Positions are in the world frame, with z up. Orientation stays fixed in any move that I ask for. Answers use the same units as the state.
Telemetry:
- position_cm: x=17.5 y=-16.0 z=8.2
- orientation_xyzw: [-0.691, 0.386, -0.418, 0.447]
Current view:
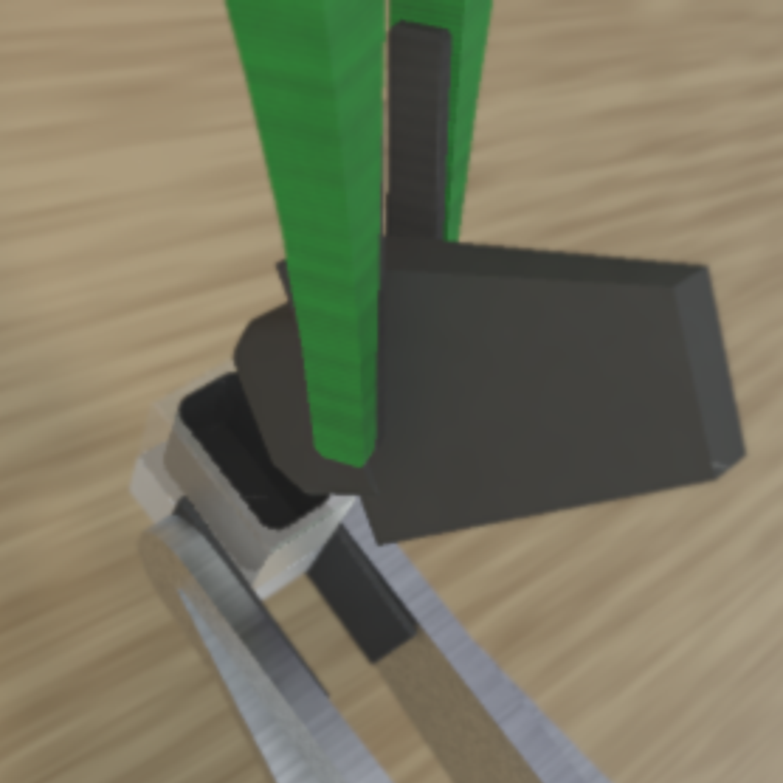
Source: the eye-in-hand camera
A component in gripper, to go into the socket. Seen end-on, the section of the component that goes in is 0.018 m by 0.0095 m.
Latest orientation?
[-0.691, 0.386, -0.418, 0.447]
